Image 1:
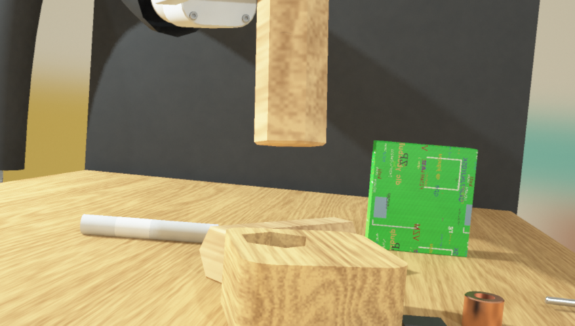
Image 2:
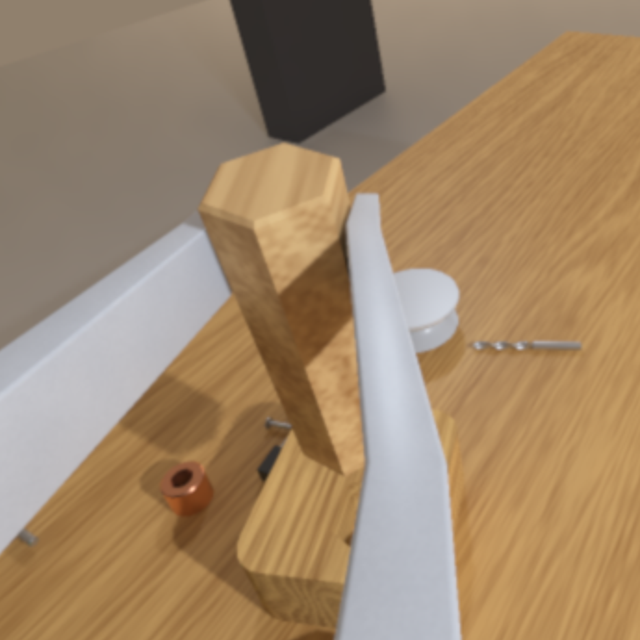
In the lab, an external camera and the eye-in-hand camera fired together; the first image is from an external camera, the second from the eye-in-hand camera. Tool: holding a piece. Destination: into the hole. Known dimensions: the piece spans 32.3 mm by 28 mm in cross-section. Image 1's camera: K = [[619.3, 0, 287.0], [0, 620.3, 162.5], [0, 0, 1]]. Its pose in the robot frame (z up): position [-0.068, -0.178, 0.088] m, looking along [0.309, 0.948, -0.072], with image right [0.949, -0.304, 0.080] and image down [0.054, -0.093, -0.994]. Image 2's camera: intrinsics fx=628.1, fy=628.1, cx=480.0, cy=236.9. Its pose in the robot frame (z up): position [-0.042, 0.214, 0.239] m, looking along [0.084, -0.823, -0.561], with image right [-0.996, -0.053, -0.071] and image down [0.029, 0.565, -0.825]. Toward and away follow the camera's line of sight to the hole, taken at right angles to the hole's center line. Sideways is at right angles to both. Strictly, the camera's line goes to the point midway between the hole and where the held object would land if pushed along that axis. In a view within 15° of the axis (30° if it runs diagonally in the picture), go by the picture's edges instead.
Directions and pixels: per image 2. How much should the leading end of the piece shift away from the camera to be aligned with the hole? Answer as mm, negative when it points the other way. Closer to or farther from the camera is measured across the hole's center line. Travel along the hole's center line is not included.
-1.4
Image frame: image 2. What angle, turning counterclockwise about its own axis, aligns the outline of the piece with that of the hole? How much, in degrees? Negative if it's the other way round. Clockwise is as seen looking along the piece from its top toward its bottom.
-10
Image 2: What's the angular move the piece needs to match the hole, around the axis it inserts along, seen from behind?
10 degrees clockwise
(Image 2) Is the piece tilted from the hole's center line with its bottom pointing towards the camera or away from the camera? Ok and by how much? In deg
away, 6°
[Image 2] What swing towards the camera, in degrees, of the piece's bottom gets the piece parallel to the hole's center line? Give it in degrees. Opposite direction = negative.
+6
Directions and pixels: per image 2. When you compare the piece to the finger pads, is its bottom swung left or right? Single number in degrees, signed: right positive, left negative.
+4
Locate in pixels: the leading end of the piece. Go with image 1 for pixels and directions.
(289, 145)
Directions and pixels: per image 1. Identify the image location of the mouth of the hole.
(277, 239)
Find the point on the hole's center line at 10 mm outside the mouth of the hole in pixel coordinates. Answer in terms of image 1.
(279, 217)
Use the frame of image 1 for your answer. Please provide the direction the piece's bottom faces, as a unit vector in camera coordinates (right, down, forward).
[-0.02, 1.00, -0.02]
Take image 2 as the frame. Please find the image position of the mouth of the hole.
(378, 511)
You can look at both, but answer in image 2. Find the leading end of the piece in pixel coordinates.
(351, 431)
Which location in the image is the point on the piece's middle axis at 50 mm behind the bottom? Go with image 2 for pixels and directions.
(318, 328)
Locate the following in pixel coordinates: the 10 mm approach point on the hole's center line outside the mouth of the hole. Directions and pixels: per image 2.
(374, 494)
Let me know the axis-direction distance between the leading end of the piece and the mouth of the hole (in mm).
42.9 mm
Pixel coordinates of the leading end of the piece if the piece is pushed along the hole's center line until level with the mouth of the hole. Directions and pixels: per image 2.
(374, 509)
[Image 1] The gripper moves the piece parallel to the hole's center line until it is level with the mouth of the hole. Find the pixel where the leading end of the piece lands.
(282, 239)
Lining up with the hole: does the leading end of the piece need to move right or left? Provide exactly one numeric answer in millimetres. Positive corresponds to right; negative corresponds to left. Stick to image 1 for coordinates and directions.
-2.0
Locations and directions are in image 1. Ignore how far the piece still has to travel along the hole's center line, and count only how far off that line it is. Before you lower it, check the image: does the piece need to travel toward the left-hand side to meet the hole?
Yes
